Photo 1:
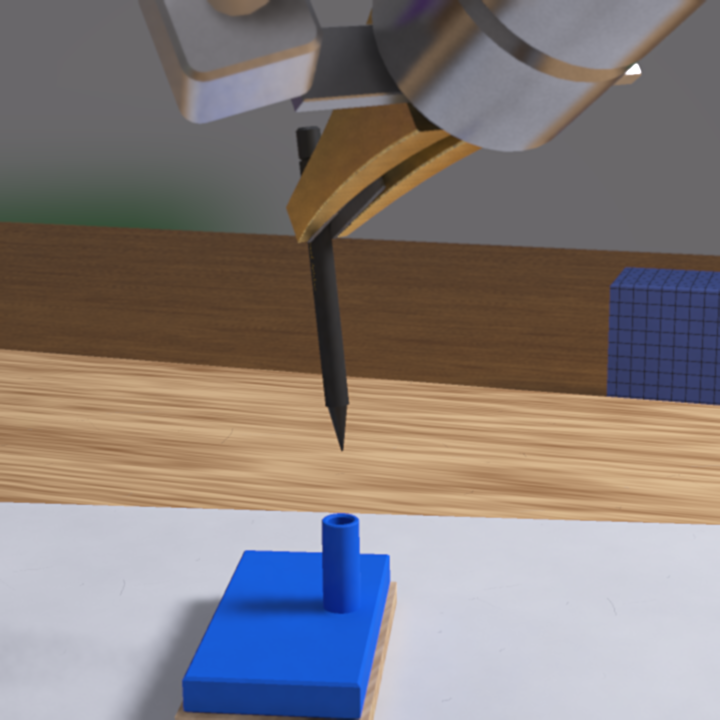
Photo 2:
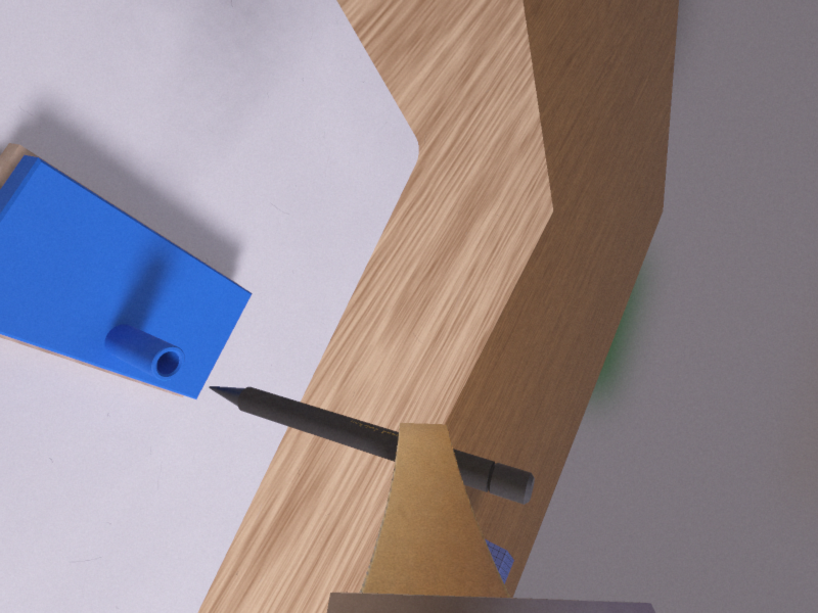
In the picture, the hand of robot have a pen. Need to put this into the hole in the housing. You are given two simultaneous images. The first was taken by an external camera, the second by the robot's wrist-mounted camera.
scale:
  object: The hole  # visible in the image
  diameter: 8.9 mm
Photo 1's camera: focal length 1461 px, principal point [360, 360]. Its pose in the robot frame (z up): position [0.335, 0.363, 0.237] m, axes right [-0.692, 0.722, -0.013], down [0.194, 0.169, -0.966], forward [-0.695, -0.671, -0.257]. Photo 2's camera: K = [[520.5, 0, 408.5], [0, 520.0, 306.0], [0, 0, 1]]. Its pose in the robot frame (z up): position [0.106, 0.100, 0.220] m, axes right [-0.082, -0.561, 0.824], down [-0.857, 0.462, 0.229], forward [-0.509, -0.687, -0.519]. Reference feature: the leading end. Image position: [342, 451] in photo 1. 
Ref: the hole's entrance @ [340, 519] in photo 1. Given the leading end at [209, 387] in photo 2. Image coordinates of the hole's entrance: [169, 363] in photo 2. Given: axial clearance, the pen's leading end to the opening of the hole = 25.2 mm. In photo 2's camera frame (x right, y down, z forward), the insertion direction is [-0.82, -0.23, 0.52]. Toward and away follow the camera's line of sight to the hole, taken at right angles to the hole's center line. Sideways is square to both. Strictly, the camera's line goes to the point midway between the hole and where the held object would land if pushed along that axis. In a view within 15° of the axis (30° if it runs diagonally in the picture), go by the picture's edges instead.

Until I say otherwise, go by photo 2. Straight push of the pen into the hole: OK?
No. Tilt the pen's tail end 7 degrees toward the bottom of the picture and 7 degrees nearer to the camera, pivoting on its leading end. Shift the pen 1.2 mm toward the top of the picture. Then slide it straight in.
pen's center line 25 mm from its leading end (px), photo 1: [334, 378]
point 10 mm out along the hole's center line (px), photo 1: [339, 492]
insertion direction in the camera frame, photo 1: [0.01, 0.97, 0.26]
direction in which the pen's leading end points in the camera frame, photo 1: [0.10, 0.99, 0.12]
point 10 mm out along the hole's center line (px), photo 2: [185, 371]
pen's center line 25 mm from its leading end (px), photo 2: [268, 405]
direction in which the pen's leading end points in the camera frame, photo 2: [-0.91, -0.18, 0.38]
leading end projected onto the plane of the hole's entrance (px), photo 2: [166, 365]
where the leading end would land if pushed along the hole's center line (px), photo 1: [343, 520]

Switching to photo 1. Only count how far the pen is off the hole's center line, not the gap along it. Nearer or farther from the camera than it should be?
nearer
